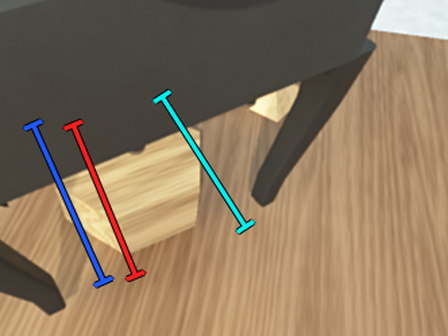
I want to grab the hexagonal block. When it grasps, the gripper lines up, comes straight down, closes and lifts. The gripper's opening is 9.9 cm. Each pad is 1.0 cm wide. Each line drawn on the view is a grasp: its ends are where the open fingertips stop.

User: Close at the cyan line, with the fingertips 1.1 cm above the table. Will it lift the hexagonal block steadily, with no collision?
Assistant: No.
